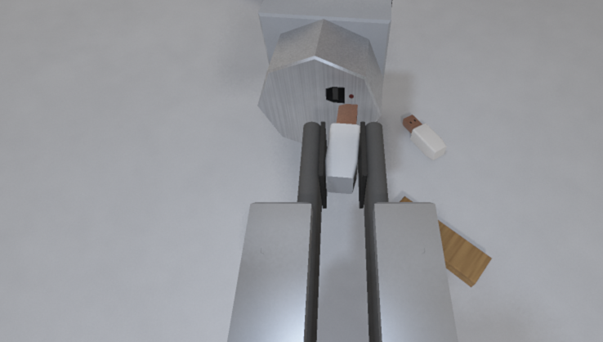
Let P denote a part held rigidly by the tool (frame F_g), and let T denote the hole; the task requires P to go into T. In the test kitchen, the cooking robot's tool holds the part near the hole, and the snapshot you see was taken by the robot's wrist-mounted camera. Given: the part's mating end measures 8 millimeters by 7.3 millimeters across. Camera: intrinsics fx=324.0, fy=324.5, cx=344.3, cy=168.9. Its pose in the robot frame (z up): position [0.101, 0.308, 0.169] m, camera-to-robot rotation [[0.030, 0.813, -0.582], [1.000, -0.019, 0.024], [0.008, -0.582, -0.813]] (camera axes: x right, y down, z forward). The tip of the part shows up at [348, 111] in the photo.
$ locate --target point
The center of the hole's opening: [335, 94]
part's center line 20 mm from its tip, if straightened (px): [343, 150]
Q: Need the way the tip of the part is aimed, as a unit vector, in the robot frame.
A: [-0.99, 0.12, 0.00]
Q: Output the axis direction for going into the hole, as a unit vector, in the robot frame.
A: [-0.99, 0.12, 0.00]
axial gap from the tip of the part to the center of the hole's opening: 10.8 mm
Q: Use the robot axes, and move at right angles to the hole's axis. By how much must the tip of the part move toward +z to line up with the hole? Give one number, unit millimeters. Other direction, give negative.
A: -1.9
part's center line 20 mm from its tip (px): [343, 150]
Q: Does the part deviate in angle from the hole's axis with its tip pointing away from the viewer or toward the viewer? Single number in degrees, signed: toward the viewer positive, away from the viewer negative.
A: 0.0
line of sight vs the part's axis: 44.3°
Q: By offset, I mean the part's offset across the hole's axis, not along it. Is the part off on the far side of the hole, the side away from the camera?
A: No
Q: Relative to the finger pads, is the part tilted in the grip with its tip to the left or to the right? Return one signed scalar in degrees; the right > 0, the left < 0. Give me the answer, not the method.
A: 5.2
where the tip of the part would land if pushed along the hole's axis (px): [350, 92]
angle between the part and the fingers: 6.2°
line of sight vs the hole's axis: 42.0°
